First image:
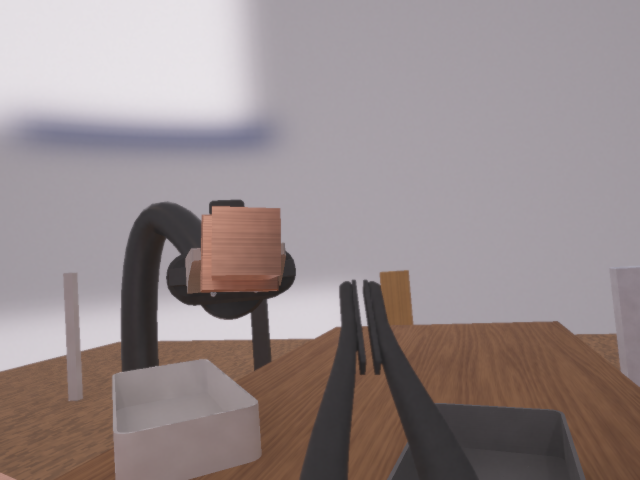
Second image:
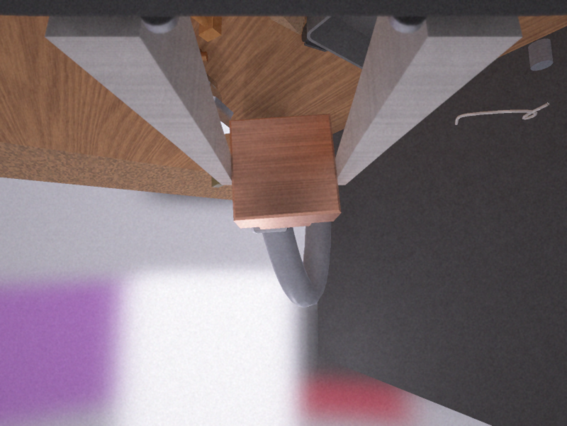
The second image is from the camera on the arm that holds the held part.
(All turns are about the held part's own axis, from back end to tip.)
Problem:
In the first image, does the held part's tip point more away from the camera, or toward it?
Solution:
Toward

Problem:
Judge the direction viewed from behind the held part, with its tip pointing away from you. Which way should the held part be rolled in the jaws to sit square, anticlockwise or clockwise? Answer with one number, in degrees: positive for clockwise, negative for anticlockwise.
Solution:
4

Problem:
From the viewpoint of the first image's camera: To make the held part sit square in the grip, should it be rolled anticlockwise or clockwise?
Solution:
Anticlockwise

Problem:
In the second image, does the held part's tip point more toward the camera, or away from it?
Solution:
Away
